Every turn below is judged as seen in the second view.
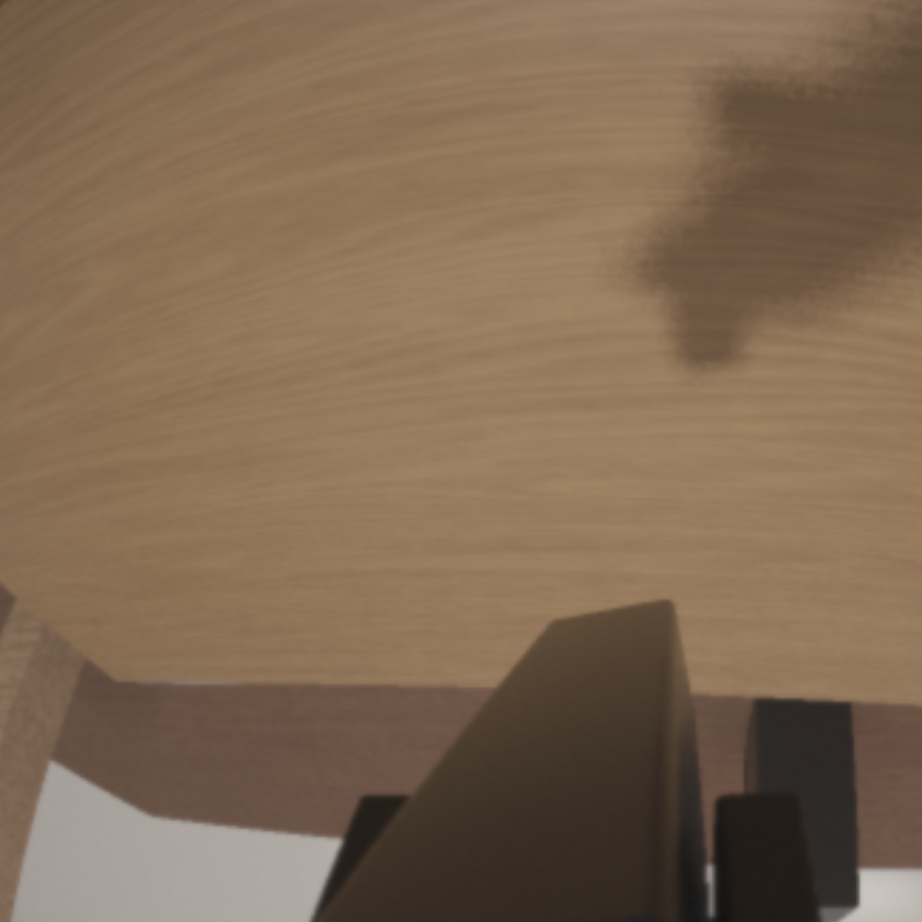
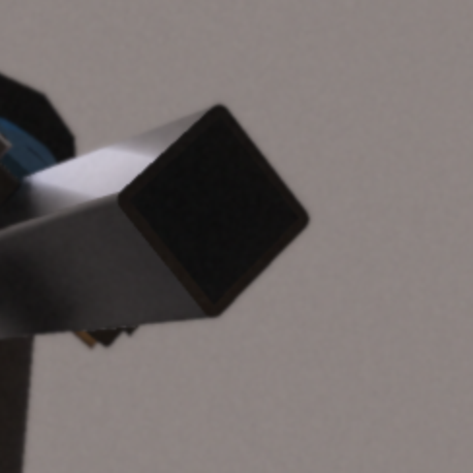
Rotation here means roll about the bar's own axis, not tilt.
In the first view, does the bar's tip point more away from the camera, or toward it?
away
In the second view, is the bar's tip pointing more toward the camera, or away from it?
toward
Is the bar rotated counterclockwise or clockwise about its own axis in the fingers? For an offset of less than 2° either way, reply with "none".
clockwise
